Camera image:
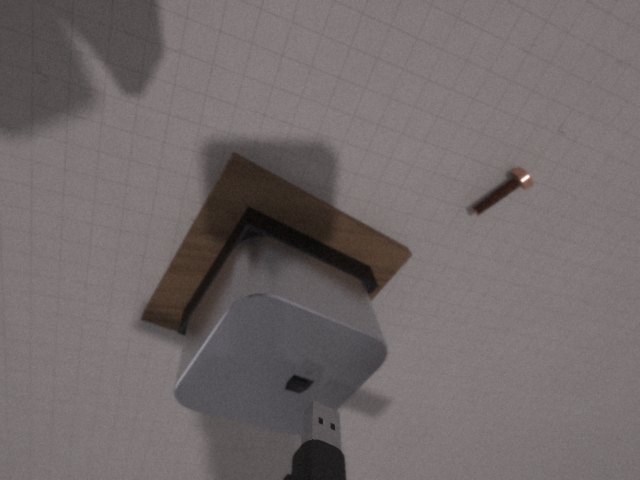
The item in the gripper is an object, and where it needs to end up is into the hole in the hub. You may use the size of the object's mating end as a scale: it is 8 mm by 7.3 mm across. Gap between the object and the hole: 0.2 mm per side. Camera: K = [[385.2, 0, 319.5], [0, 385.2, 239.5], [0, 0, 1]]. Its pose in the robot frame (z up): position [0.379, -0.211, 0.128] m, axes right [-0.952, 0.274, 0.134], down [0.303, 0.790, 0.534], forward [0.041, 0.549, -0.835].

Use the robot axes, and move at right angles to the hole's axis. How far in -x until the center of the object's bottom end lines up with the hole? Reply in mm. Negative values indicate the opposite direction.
-9.2

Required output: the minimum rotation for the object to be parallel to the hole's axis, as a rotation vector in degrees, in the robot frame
[-12, -5, 0]

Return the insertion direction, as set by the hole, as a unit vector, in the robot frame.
[0.00, 0.00, -1.00]

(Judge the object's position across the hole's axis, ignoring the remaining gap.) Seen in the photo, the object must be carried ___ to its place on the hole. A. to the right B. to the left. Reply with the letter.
B

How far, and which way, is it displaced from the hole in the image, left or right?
4.9 mm right

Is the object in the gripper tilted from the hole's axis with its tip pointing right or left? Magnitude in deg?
right, 7°

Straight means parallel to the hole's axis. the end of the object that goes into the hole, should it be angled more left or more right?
left

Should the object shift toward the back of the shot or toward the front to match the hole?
Toward the back

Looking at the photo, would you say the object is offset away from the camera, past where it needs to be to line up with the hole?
No

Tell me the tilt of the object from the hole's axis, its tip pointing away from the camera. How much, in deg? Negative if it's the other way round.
10

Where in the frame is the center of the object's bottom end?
(318, 414)

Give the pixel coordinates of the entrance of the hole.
(298, 384)

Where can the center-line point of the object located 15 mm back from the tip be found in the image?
(318, 468)

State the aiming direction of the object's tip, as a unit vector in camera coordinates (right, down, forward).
[0.00, -0.38, 0.92]

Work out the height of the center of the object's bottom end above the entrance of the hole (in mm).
24.9 mm

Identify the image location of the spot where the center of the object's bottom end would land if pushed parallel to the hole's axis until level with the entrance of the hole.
(308, 341)
